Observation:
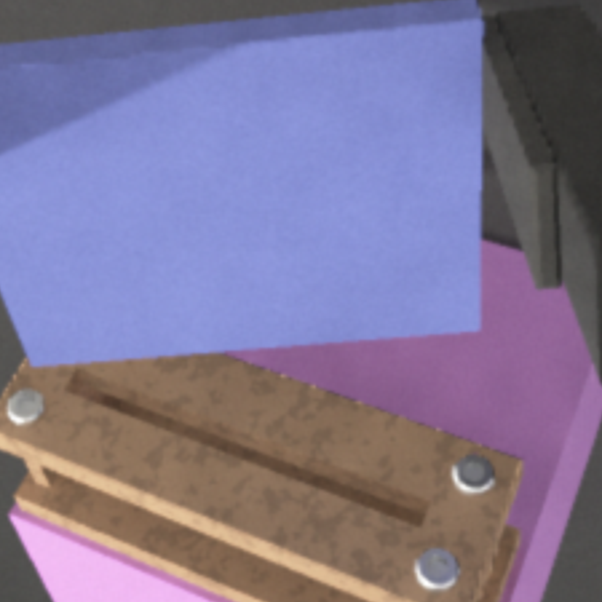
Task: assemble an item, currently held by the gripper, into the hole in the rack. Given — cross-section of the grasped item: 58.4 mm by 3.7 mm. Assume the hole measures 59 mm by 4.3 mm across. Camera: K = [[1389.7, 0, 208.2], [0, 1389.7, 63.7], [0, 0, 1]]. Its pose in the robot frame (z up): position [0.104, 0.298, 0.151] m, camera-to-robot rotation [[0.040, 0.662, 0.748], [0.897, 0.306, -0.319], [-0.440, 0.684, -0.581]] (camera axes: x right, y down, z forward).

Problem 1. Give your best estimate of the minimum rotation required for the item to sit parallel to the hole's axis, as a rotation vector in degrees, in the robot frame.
[0, 0, 0]
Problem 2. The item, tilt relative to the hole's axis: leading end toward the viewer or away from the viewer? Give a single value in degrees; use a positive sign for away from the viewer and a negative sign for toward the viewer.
0
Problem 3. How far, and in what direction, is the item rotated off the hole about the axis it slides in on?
27 degrees counterclockwise
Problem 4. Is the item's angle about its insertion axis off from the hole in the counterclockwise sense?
Yes.
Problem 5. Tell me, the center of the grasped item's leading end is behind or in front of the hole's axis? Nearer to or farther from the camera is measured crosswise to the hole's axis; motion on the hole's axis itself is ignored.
in front
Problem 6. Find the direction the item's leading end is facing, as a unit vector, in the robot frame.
[0.99, 0.10, 0.00]
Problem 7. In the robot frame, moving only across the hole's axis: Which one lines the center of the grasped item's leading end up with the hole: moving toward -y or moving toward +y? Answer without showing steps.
-y
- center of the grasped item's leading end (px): (252, 337)
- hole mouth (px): (237, 443)
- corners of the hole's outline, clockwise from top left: (76, 368), (431, 501), (420, 528), (63, 390)
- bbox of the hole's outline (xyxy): [63, 368, 431, 528]
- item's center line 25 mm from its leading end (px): (228, 220)
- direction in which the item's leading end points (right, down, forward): [0.13, 0.69, 0.71]
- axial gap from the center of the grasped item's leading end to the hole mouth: 3.20 cm
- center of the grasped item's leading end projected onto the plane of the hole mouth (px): (277, 457)
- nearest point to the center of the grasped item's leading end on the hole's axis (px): (208, 322)
